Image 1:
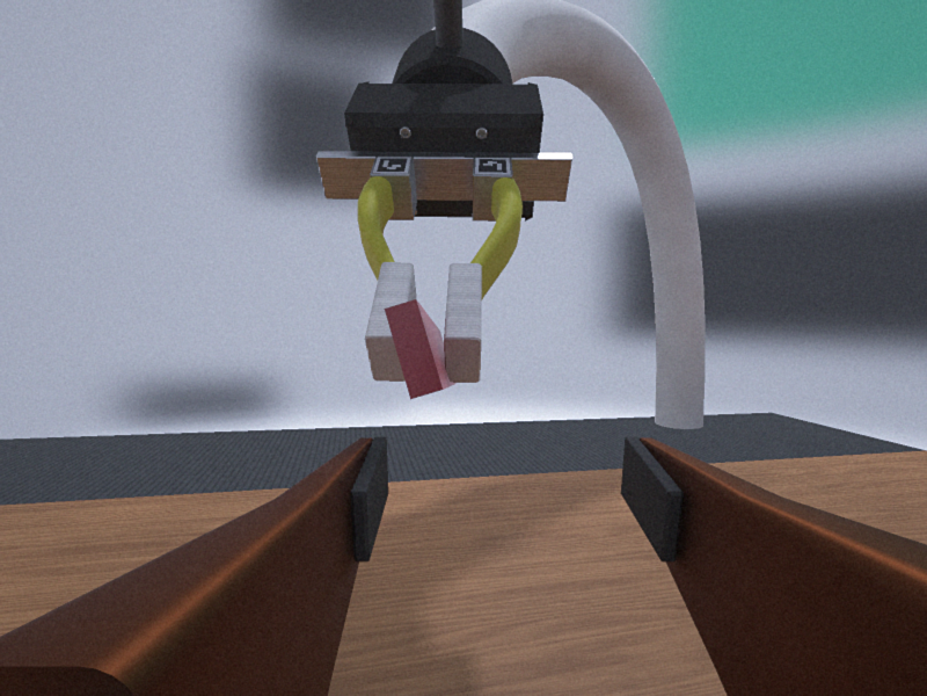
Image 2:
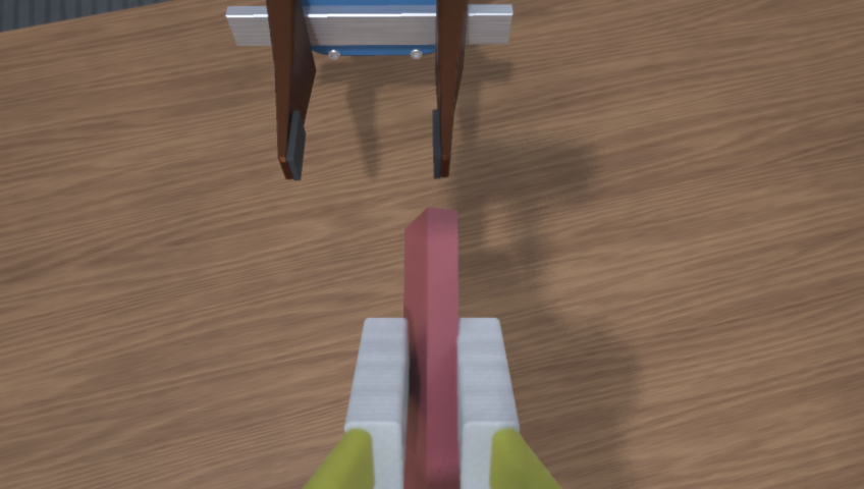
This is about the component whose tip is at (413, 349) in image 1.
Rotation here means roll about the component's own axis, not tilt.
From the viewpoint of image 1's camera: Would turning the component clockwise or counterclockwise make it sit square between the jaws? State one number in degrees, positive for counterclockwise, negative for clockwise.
-18
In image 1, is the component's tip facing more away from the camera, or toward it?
toward
